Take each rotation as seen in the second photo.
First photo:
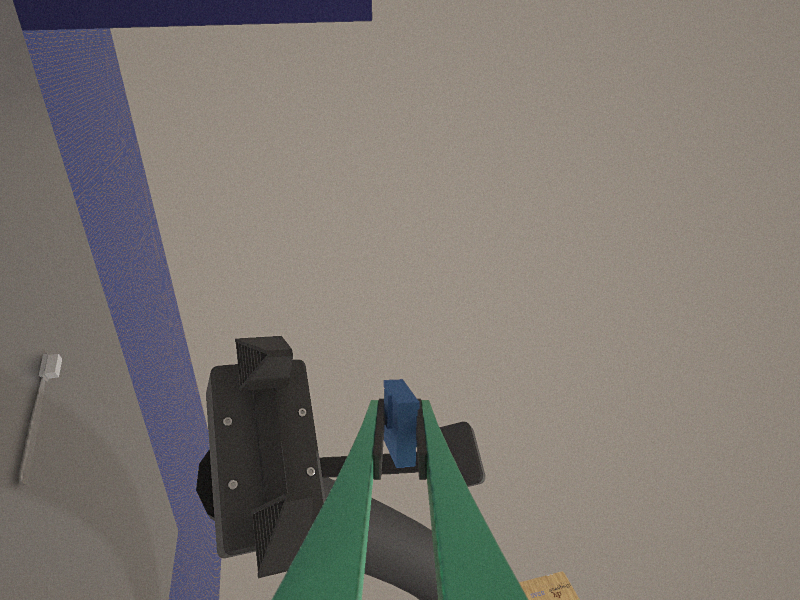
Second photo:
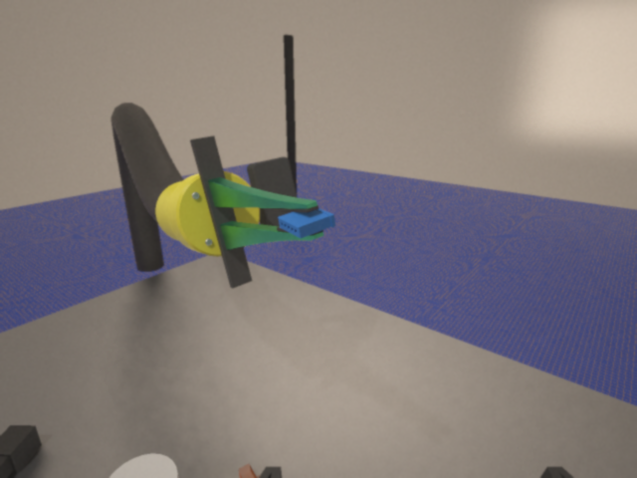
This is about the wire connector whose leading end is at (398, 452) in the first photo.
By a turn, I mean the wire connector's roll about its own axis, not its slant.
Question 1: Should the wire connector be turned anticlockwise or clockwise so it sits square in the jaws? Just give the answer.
Anticlockwise
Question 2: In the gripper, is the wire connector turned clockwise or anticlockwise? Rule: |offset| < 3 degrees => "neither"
Clockwise
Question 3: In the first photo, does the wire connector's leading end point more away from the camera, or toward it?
Away
